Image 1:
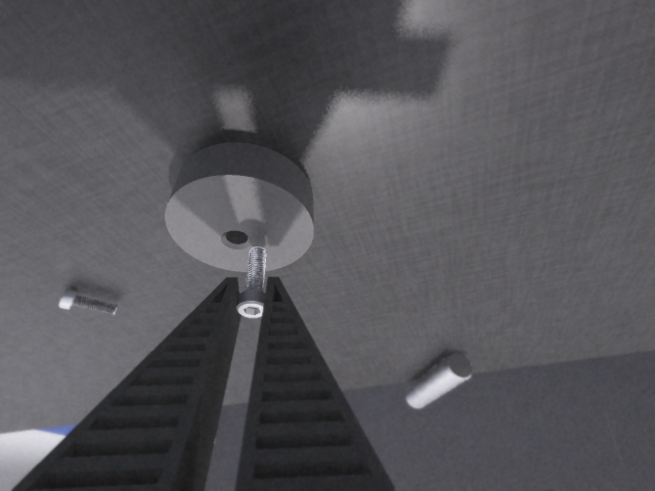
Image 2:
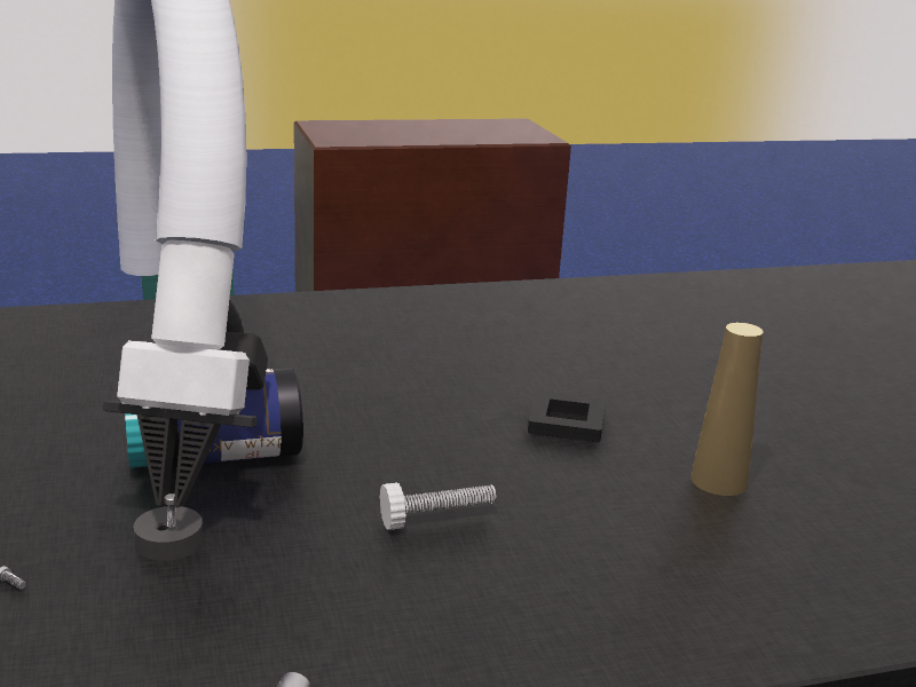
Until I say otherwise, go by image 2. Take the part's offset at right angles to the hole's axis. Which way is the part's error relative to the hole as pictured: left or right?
Right
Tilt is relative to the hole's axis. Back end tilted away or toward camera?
away
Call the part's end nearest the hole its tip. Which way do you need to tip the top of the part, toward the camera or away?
toward
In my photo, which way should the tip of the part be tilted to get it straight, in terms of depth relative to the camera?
Away from the camera
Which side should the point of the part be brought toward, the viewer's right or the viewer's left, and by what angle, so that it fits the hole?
The viewer's right, 2°
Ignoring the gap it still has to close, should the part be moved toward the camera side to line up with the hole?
No
